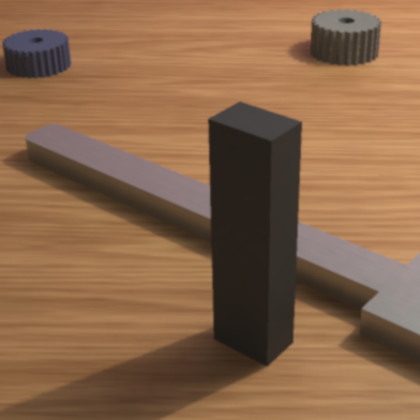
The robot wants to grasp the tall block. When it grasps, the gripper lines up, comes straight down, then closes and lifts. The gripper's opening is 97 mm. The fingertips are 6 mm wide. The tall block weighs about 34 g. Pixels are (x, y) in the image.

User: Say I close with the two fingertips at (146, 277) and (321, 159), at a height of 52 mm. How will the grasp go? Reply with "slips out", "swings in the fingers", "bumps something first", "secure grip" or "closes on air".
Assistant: secure grip
